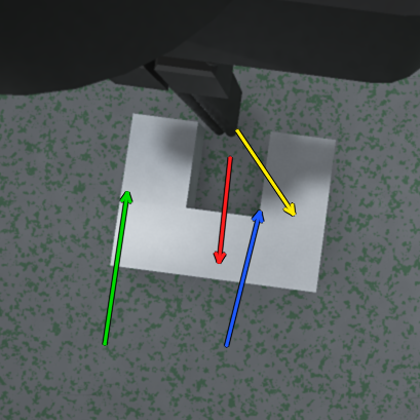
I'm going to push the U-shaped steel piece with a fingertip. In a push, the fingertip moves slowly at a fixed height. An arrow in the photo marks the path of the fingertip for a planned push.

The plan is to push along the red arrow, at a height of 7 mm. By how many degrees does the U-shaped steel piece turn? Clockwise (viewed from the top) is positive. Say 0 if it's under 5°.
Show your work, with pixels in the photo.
The push goes from (230, 157) to (219, 261).
In the photo, it goes mostly down.
The center of mass is at (225, 211).
The push's line passes through the center of mass.
Pushing down, through the center of mass, slides it with almost no turn.
Answer: 0
